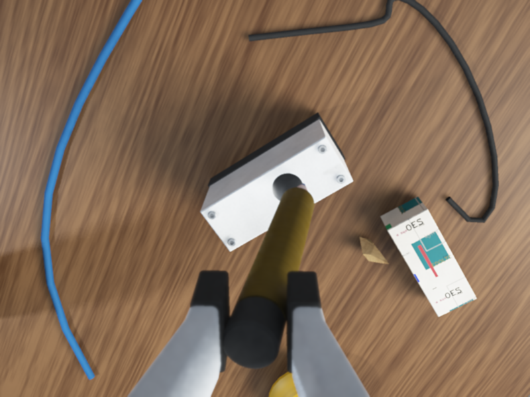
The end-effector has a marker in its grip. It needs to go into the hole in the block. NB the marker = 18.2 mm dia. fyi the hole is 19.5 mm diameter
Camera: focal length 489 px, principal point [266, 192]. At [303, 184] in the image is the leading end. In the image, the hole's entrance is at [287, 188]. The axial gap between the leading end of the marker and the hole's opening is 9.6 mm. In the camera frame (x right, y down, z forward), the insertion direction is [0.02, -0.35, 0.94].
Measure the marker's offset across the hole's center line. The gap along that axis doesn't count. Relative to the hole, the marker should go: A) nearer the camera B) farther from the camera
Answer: B
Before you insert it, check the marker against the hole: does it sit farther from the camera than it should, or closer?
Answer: Closer
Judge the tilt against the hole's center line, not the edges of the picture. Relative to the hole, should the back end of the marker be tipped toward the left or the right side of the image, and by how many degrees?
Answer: Toward the right side, 9 degrees
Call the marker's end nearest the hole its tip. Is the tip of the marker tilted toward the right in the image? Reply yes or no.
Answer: yes
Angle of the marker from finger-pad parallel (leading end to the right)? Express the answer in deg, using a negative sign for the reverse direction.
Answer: 9
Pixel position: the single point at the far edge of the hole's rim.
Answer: [289, 202]
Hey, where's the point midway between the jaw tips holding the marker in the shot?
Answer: [258, 303]
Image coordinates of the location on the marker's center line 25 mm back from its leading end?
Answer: [298, 200]
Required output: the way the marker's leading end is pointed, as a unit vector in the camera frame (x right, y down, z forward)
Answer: [0.18, -0.35, 0.92]
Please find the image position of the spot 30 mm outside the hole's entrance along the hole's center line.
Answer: [288, 206]
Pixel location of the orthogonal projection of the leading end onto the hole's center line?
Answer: [288, 193]
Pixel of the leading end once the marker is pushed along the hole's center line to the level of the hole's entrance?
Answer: [302, 179]
